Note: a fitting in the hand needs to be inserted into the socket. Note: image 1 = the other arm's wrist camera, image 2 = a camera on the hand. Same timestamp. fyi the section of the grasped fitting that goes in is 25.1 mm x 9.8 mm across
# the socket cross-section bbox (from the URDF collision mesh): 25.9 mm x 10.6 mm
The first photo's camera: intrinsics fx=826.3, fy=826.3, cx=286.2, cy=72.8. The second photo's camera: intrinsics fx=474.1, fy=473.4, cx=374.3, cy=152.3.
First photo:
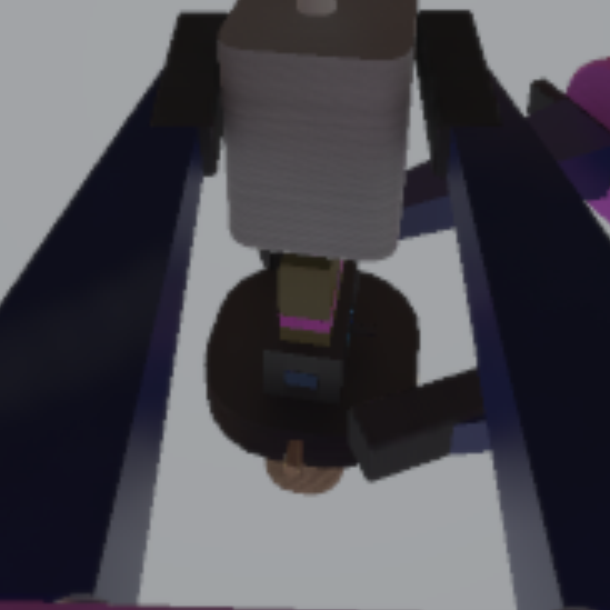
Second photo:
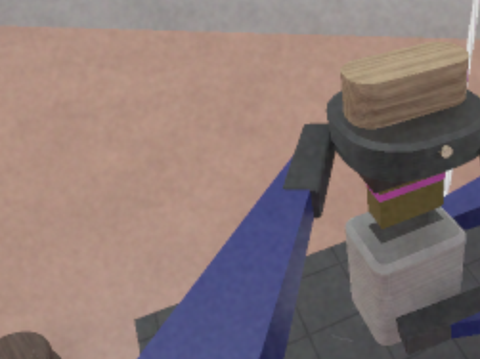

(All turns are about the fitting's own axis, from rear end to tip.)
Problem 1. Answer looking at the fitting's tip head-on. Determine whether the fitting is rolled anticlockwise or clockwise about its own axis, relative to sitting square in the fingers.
Clockwise
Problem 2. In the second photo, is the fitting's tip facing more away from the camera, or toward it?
Away
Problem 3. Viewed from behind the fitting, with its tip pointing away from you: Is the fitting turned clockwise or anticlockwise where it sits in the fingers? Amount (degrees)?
30° anticlockwise
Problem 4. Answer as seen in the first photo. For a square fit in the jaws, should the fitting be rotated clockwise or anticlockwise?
Anticlockwise
